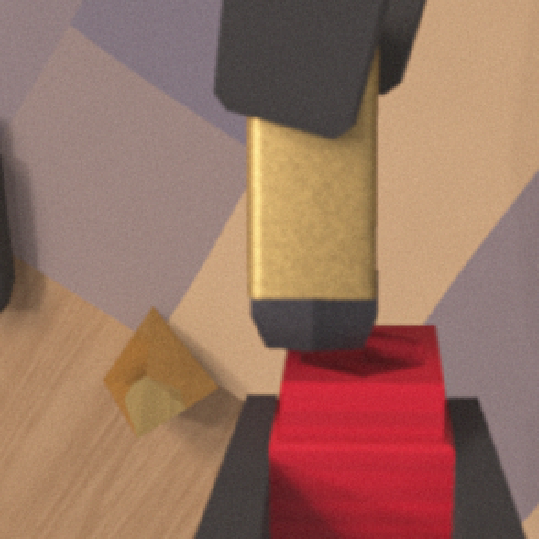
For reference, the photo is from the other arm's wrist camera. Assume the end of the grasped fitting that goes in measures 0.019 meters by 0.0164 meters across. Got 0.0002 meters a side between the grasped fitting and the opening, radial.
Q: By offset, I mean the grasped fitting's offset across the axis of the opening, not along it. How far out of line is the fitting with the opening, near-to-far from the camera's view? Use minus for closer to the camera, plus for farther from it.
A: -3.5 mm
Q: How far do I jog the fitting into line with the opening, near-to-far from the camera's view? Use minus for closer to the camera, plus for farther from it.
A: +3.5 mm
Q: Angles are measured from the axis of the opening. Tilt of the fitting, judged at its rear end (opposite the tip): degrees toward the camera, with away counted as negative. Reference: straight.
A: -15°
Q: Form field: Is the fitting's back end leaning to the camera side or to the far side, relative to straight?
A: The back end leans 15° to the far side.
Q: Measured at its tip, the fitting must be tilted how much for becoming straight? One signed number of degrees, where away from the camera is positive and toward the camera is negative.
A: +15°
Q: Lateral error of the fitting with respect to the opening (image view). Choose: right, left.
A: Left
